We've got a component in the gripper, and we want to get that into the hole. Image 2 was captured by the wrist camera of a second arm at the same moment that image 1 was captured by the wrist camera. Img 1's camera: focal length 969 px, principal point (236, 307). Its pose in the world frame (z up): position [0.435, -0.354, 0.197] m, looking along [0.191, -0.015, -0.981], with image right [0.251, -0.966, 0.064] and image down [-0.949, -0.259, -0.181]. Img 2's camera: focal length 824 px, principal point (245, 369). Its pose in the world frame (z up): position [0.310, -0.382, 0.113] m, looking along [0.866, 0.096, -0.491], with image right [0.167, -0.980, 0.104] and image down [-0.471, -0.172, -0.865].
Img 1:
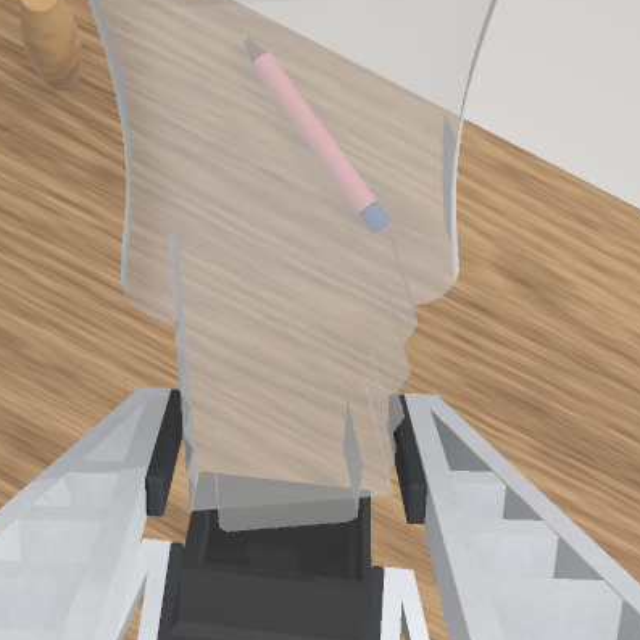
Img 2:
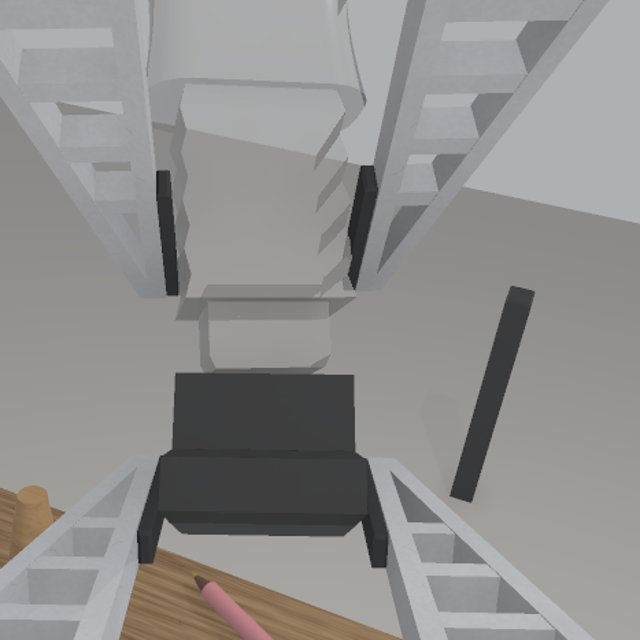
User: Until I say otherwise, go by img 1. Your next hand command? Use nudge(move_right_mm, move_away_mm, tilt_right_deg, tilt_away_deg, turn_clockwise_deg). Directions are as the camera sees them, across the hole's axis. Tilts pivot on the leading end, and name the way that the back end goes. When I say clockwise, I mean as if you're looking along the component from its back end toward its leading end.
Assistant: nudge(0.0, -3.0, 3, 9, 11)
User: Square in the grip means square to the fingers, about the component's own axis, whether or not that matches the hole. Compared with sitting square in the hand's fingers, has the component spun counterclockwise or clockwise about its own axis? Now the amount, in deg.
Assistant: 8° counterclockwise
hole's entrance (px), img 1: (280, 526)
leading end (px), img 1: (283, 495)
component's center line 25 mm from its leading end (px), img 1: (285, 386)
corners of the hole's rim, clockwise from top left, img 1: (211, 482), (356, 498), (355, 576), (197, 557)
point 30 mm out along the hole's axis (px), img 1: (296, 377)
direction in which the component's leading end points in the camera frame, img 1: [0.02, 0.74, 0.67]
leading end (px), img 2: (264, 372)
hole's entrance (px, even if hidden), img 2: (264, 390)
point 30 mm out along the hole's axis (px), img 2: (266, 232)
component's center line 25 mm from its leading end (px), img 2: (258, 236)
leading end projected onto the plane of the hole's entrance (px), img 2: (264, 394)
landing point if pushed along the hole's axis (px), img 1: (281, 513)
